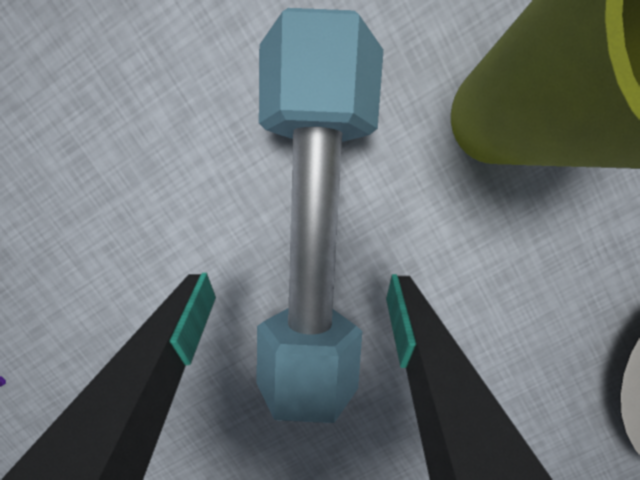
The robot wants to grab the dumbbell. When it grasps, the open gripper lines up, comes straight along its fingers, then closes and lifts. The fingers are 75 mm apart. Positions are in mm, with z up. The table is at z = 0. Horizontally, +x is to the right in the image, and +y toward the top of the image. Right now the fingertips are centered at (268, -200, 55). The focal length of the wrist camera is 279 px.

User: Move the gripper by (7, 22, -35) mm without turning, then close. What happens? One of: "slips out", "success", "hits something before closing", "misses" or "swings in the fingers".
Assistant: success

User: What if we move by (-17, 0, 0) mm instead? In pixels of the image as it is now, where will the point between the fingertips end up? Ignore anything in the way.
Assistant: (259, 285)

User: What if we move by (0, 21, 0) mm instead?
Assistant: (299, 237)

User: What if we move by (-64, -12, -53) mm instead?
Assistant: (204, 275)

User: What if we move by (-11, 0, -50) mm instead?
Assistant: (288, 258)

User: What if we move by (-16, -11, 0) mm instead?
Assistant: (262, 310)

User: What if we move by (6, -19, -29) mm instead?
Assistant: (316, 300)

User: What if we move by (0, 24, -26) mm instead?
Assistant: (304, 223)

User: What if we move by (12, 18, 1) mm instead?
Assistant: (328, 245)
